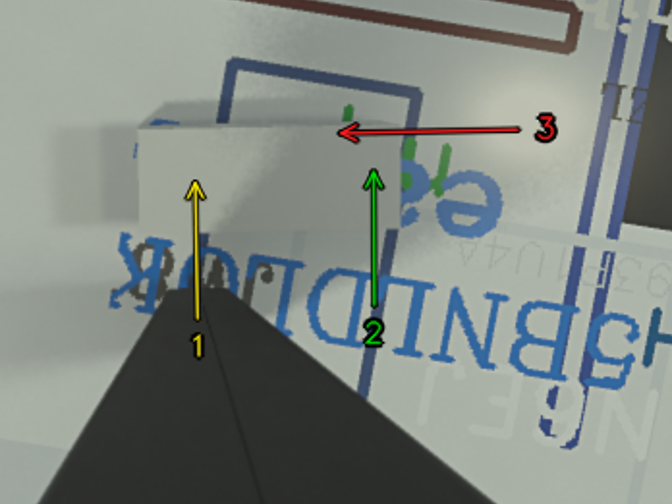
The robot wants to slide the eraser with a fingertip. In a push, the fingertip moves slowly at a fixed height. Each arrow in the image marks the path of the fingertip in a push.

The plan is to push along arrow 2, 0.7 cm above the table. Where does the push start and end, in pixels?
From [374, 305] to [373, 172]

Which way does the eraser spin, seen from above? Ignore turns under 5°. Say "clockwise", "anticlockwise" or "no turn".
anticlockwise
